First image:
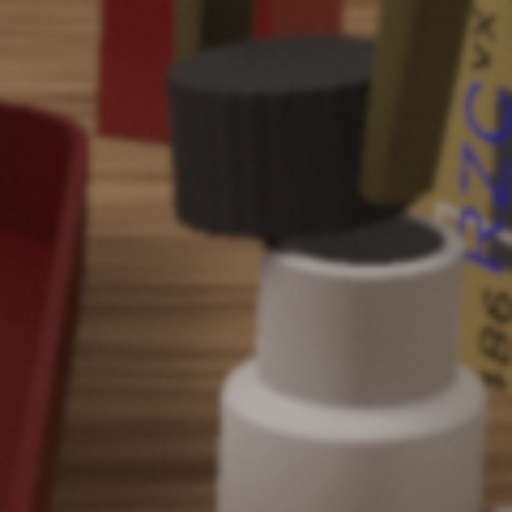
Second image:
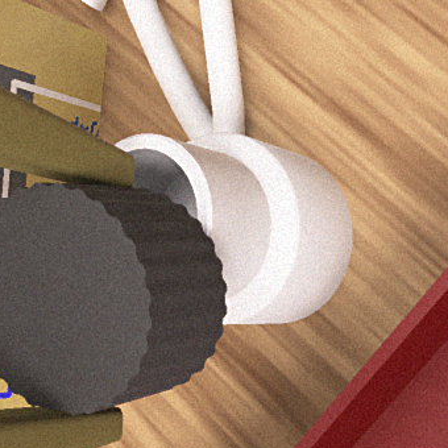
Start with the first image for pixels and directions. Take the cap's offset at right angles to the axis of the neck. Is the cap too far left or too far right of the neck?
left
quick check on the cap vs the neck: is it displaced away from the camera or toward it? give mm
away from the camera, 8.3 mm
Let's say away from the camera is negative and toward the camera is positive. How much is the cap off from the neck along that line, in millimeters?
-8.3 mm
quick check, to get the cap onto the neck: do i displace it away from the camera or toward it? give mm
toward the camera, 8.3 mm
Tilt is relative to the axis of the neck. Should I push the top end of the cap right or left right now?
Right
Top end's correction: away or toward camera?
toward
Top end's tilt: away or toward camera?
away
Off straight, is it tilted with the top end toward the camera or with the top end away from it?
Top away
